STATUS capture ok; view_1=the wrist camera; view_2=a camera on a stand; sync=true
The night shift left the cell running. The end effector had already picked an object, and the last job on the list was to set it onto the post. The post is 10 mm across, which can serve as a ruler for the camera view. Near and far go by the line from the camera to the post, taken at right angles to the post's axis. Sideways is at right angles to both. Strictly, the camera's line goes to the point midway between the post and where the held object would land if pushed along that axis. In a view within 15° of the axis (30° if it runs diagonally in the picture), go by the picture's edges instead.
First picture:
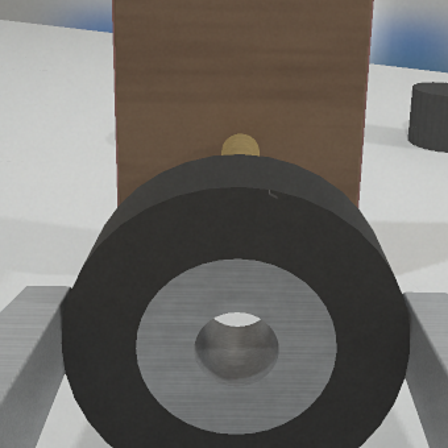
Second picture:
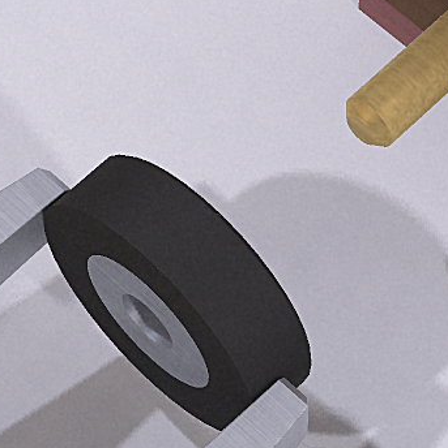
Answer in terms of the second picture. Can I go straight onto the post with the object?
Yes. It's lined up and straight, so slide it straight on.
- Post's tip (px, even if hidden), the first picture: [239, 203]
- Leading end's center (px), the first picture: [237, 294]
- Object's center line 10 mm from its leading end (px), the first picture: [236, 336]
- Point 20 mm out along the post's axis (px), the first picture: [238, 250]
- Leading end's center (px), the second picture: [207, 267]
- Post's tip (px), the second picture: [360, 130]
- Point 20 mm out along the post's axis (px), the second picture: [271, 209]
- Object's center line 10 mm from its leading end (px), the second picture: [160, 309]
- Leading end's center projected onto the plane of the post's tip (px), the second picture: [360, 129]
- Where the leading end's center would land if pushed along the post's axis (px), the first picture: [239, 201]
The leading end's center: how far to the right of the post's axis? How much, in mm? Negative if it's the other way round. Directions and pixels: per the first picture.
0.1
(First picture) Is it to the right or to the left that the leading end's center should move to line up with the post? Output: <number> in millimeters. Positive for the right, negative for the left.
-0.1
